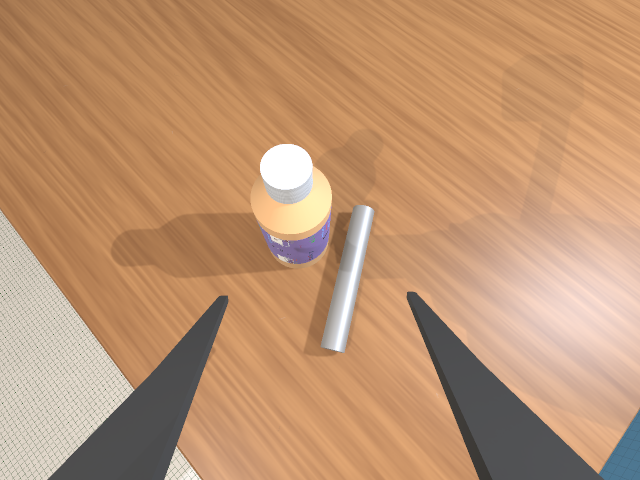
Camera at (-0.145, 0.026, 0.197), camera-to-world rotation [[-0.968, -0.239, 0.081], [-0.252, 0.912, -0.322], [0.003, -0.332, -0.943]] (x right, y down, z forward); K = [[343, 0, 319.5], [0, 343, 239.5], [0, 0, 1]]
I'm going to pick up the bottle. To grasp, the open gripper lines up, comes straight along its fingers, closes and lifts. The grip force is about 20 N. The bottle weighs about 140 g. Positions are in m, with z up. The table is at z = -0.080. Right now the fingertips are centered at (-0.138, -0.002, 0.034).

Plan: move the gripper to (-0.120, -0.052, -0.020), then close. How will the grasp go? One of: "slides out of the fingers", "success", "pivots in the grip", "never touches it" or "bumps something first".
slides out of the fingers

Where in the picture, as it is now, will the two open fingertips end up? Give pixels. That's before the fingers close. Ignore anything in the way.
(248, 232) and (374, 230)

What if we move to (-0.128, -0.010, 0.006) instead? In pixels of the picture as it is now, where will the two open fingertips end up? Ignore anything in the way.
(230, 287) and (380, 284)

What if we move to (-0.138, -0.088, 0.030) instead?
(281, 151) and (431, 149)
